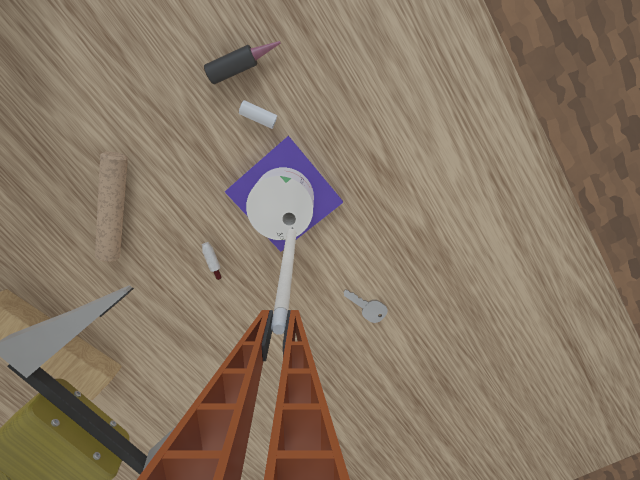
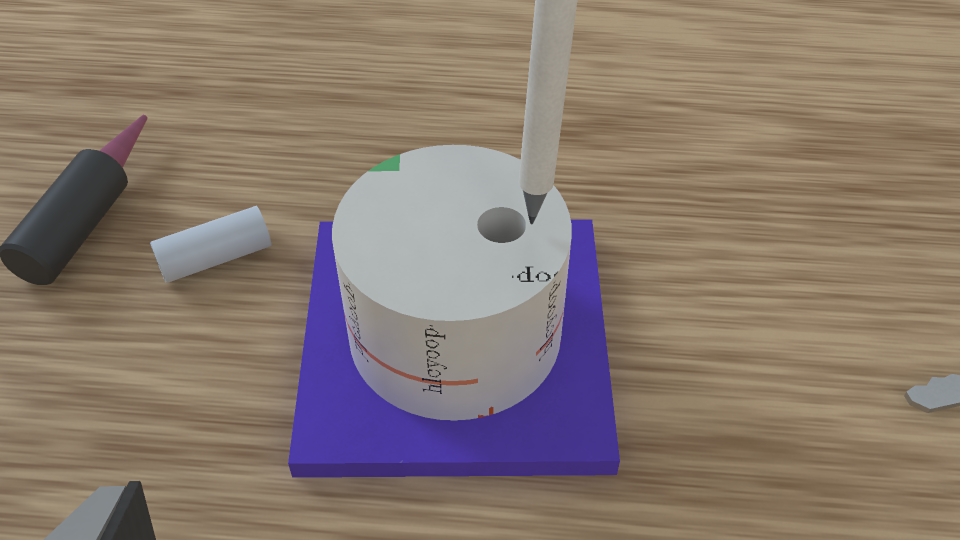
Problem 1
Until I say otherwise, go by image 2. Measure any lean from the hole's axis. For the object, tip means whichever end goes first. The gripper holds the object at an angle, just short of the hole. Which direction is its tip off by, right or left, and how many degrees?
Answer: Left, 2 degrees
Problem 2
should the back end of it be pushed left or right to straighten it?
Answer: left
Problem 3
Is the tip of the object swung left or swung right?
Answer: It's swung left.
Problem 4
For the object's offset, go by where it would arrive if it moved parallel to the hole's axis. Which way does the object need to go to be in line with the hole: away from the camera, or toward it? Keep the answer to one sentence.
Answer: It needs to go away from the camera.
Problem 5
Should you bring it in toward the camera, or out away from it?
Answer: Out away from it
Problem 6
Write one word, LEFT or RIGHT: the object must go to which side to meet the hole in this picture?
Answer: LEFT
